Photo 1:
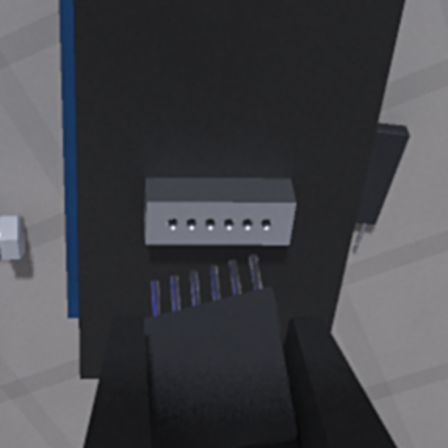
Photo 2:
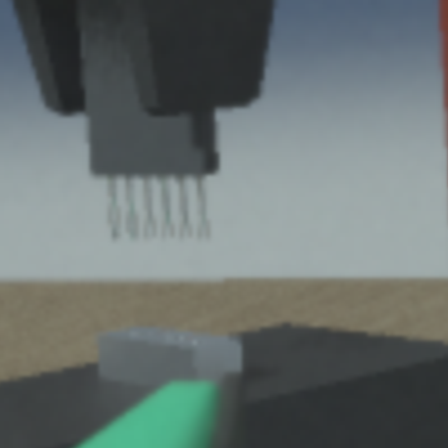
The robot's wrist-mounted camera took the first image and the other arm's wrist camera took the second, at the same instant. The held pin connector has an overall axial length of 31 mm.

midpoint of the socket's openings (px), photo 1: (219, 223)
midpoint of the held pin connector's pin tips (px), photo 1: (203, 270)
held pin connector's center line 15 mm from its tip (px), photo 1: (212, 354)
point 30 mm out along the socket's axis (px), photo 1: (240, 383)
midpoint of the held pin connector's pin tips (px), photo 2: (159, 238)
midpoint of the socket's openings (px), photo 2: (167, 336)
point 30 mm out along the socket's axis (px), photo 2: (149, 95)
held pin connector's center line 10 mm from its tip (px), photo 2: (153, 156)
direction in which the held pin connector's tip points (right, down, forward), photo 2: [0.07, 0.99, 0.13]
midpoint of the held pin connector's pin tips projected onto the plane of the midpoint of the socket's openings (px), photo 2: (167, 342)
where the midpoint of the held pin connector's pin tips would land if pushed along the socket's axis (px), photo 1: (196, 208)
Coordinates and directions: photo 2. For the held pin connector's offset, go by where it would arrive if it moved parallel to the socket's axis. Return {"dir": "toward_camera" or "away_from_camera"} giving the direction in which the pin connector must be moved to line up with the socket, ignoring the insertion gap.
{"dir": "away_from_camera"}
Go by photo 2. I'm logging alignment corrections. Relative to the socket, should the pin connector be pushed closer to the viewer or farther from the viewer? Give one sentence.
It should be pushed farther from the viewer.
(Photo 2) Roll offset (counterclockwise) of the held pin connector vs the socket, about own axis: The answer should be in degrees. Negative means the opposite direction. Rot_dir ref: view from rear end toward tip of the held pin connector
20
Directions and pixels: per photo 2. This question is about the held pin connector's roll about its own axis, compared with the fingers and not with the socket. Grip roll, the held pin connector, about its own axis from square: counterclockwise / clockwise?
counterclockwise
